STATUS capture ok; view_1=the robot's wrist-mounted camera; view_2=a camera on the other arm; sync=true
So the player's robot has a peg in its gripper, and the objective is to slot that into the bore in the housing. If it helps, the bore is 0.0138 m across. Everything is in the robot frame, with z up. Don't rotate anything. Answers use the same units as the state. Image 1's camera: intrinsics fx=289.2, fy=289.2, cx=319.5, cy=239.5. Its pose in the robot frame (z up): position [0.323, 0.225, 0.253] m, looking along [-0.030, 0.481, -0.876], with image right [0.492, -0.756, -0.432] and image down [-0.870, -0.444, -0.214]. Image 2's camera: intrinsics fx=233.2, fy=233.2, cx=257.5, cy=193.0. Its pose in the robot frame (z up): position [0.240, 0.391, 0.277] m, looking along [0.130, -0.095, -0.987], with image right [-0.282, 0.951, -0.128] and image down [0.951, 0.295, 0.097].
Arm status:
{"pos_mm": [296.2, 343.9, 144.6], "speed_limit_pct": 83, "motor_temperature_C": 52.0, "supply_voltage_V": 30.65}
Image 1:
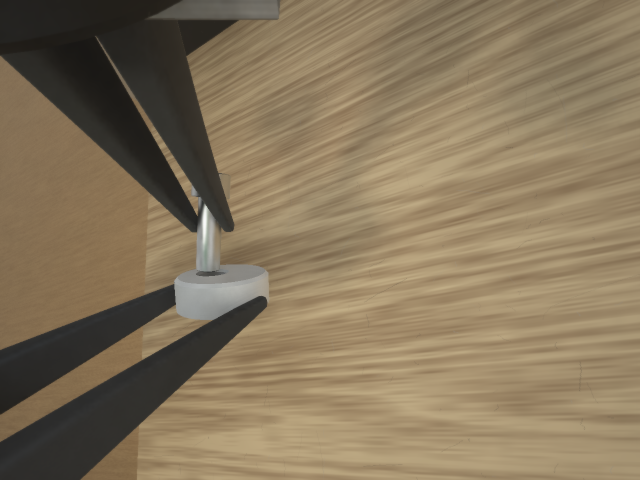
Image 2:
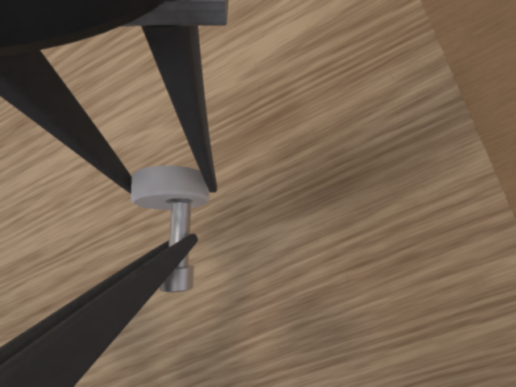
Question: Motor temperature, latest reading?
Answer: 52.0 C
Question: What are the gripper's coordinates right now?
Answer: [296.2, 343.9, 144.6]
